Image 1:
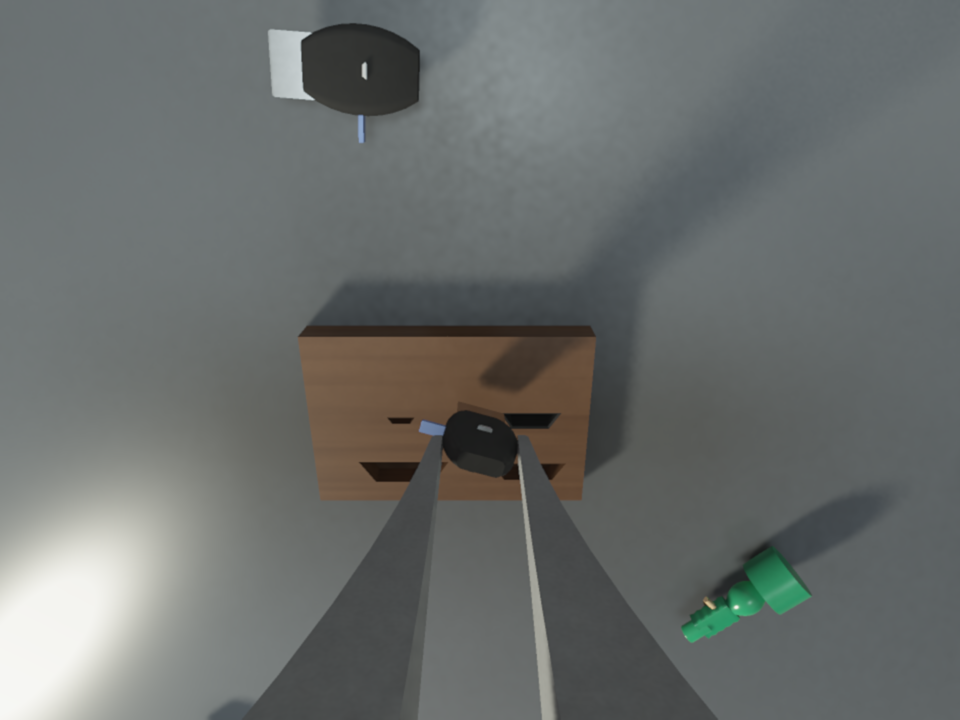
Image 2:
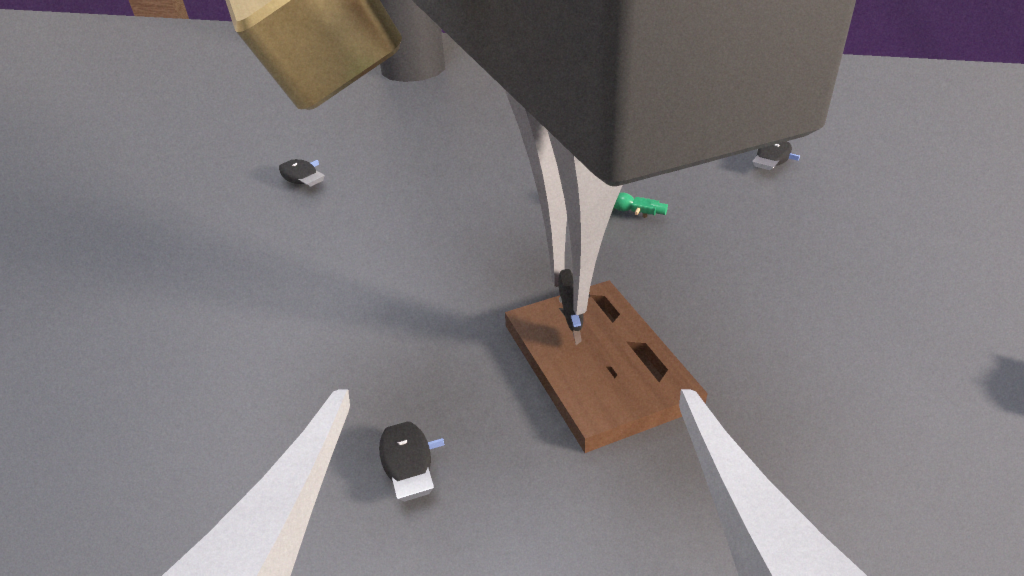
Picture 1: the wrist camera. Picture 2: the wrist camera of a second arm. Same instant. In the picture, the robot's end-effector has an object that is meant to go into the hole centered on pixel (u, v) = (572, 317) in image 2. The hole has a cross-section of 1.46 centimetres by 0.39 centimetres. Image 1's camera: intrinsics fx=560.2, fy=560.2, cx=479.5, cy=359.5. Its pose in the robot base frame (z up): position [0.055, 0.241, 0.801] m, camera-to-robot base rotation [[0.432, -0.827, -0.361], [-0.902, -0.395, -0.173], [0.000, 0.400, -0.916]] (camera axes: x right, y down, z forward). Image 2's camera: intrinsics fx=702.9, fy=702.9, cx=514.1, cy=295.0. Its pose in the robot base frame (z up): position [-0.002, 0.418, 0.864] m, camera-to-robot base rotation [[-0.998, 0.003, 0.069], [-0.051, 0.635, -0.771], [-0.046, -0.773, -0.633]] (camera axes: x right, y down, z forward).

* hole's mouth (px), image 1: [530, 420]
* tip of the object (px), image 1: [479, 411]
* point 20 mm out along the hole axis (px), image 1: [537, 463]
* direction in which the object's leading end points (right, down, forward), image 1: [-0.01, -0.27, 0.96]
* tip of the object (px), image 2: [576, 334]
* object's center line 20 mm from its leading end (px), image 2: [570, 297]
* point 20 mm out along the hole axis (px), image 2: [572, 279]
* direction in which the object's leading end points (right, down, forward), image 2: [0.17, 0.73, 0.66]
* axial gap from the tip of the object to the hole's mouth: 3.6 mm
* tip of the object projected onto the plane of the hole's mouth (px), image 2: [576, 341]
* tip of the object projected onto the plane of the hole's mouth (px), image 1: [479, 405]
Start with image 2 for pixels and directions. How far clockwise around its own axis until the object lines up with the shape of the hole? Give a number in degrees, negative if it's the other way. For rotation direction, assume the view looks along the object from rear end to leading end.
-16
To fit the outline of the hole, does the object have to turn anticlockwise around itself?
yes
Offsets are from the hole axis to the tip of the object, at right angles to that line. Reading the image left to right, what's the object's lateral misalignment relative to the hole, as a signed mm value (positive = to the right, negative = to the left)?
+1.8 mm
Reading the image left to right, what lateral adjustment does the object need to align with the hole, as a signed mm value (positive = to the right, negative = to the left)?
-1.8 mm
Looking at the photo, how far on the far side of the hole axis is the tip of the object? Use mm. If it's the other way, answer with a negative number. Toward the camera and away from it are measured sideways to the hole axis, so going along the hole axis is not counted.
-14.2
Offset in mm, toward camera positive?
14.2 mm
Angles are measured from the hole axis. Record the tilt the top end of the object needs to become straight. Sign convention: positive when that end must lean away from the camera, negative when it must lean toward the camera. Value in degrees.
3°
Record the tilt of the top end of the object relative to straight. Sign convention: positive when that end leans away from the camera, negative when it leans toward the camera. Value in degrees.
-3°
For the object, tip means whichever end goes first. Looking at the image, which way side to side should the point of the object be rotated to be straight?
Left
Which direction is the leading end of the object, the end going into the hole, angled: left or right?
right
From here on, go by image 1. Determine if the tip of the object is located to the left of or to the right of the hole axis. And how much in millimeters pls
13.0 mm left
